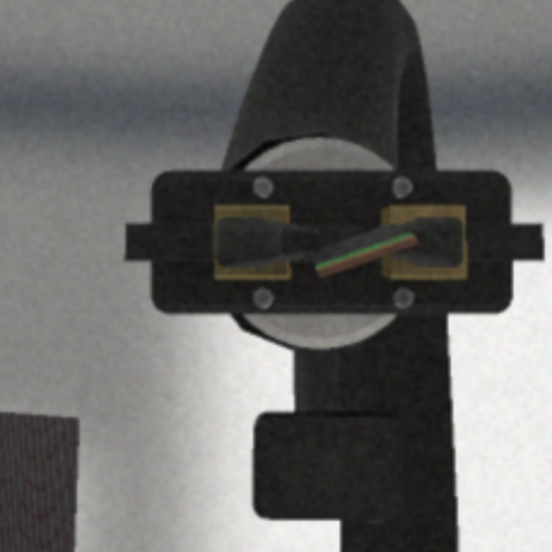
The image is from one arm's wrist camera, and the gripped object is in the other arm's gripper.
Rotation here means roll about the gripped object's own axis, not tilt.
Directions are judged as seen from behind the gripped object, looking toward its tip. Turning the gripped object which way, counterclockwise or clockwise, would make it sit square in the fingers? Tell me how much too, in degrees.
counterclockwise, 19°

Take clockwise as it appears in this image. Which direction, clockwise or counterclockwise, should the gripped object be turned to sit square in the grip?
clockwise
